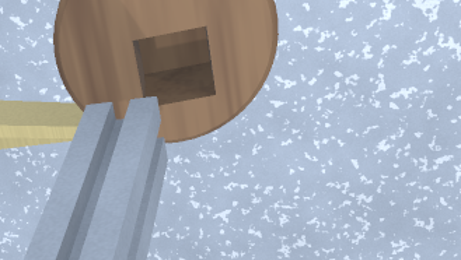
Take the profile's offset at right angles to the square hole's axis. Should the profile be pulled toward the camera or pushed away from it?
pulled

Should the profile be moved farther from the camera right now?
No

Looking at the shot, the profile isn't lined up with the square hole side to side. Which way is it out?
Left

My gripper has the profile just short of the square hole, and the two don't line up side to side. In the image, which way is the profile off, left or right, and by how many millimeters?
Left, 11 mm

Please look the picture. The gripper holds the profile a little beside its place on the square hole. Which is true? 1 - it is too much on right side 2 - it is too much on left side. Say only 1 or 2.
2

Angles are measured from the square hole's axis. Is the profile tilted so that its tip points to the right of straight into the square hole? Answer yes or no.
yes

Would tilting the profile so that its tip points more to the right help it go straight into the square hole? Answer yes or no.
no
